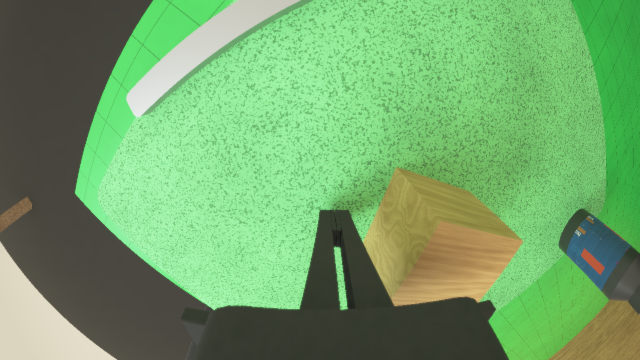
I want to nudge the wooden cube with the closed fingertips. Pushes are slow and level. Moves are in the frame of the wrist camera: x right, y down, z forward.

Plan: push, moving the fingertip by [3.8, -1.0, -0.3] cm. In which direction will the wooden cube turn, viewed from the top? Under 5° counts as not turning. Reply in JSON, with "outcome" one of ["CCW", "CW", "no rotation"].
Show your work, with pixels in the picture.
The push goes from [333, 217] to [398, 200].
In the picture, it goes mostly right.
The center of mass is at [434, 246]. Projected to the push's height, it's at [419, 223].
The push's line passes above the center of mass.
Pushing right, above the center of mass, turns it clockwise.
Answer: {"outcome": "CW"}

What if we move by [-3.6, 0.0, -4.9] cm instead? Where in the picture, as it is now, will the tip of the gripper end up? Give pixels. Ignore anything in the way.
[246, 235]
